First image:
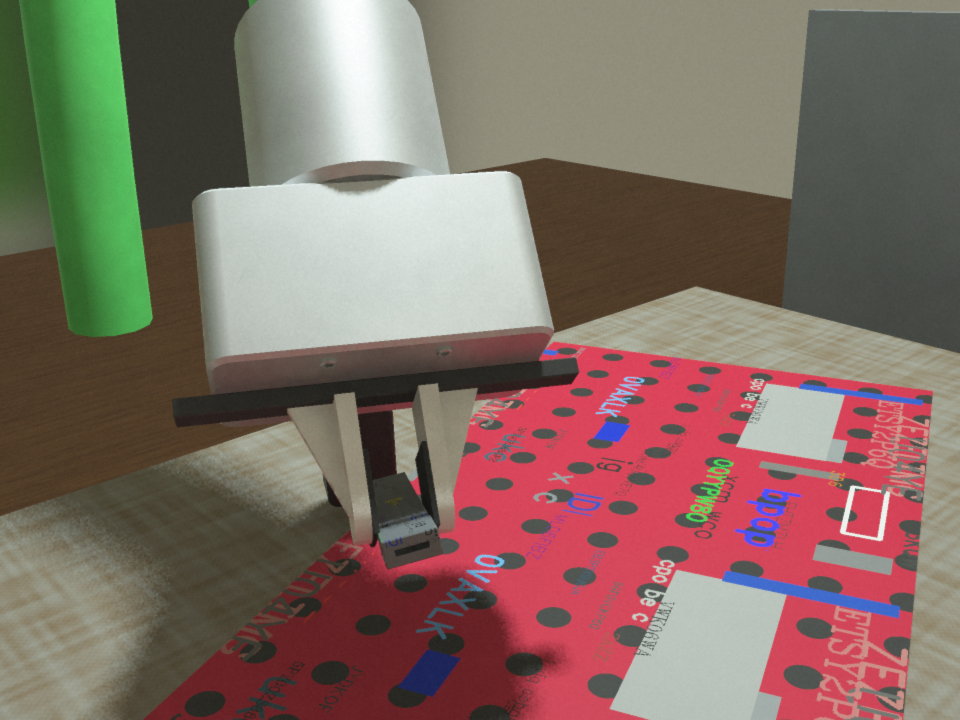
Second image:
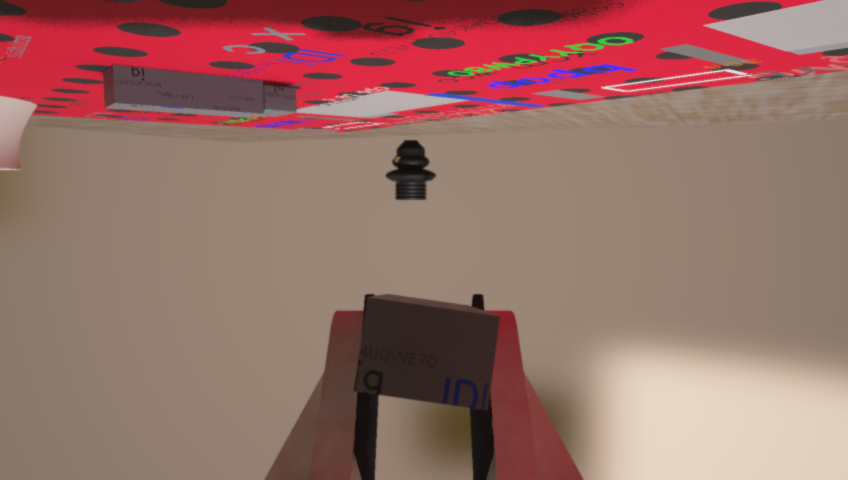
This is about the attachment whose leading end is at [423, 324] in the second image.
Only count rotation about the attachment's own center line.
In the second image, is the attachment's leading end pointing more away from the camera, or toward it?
away

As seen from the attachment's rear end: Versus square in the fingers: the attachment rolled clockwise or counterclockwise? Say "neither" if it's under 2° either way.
clockwise
